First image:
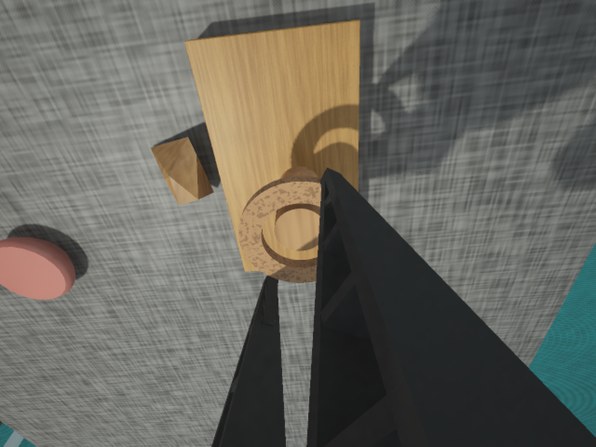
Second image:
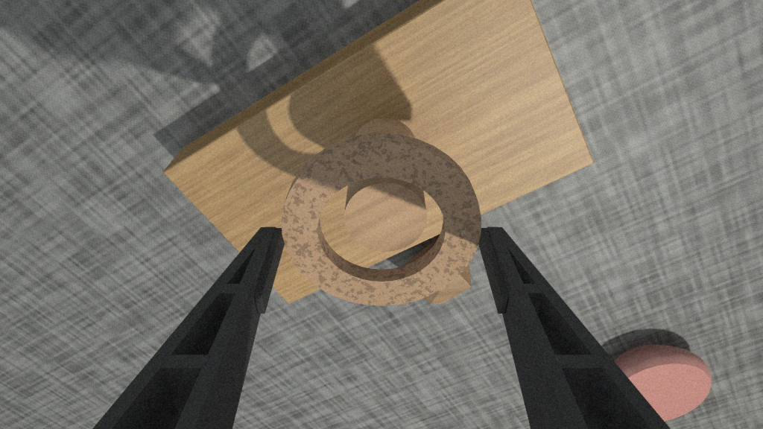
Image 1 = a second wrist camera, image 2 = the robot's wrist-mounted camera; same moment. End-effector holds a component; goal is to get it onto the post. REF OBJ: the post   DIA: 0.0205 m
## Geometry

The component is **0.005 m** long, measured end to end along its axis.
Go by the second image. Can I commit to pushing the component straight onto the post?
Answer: Yes. It's lined up and straight, so slide it straight on.
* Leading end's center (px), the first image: [301, 230]
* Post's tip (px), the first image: [300, 230]
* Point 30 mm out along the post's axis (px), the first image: [300, 286]
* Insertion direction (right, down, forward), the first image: [0.00, -0.55, 0.83]
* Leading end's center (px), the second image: [381, 221]
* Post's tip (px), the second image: [385, 218]
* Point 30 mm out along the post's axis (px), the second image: [386, 304]
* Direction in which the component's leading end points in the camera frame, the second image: [0.00, -0.55, 0.84]
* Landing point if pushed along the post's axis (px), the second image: [381, 219]
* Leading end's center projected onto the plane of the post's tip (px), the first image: [300, 228]

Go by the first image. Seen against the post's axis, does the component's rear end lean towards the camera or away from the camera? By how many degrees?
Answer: 0°

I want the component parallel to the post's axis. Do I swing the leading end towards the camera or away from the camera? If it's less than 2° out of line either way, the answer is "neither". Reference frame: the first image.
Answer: neither
